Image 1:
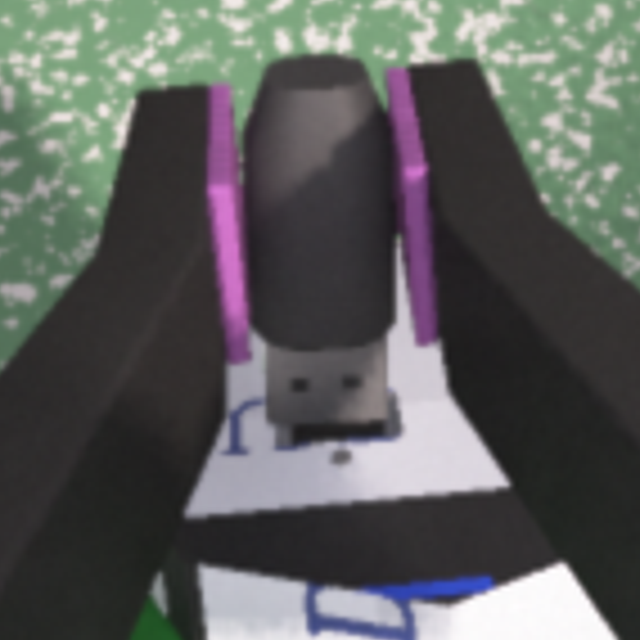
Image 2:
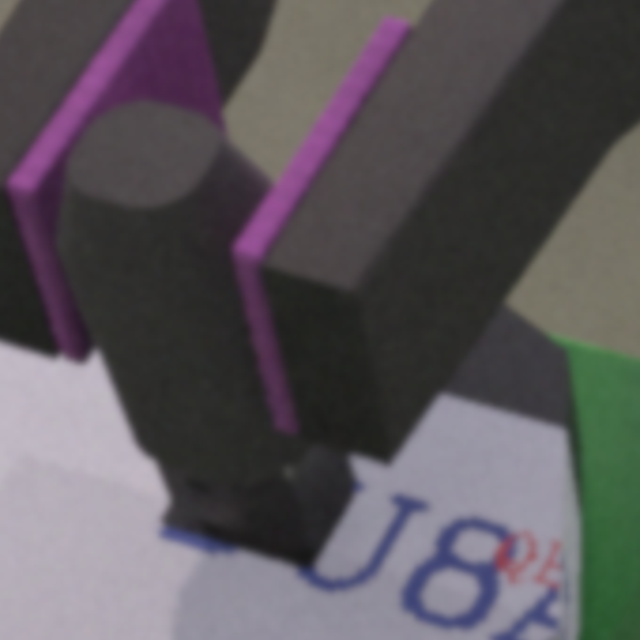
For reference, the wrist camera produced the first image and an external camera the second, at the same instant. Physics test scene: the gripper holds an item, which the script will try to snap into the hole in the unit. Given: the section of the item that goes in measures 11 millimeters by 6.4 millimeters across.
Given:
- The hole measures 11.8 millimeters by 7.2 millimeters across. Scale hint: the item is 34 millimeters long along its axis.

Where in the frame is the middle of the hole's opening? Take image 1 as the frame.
[337, 418]

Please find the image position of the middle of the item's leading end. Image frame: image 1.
[326, 405]

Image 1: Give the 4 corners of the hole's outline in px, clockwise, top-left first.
[272, 403], [397, 391], [404, 435], [275, 447]

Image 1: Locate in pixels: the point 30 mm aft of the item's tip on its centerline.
[316, 109]

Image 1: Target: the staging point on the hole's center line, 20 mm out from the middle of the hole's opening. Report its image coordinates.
[322, 230]

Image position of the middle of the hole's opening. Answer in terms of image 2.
[257, 507]

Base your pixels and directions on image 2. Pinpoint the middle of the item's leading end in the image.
[265, 496]

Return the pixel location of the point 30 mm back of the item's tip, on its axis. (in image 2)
[157, 194]

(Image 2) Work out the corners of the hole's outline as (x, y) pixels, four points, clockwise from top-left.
[205, 443], [359, 490], [311, 573], [156, 523]

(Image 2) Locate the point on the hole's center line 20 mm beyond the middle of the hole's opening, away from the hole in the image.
[202, 315]

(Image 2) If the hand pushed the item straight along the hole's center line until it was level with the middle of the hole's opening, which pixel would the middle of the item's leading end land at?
[269, 510]

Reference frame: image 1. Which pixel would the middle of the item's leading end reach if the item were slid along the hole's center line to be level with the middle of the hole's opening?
[327, 419]

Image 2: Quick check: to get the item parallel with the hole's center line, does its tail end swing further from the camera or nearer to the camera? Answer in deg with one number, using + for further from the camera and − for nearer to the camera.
-1

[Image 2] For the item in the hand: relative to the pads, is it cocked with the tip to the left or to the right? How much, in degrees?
right, 3°

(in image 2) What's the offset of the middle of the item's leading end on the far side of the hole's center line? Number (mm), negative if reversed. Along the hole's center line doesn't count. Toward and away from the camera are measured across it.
-0.6
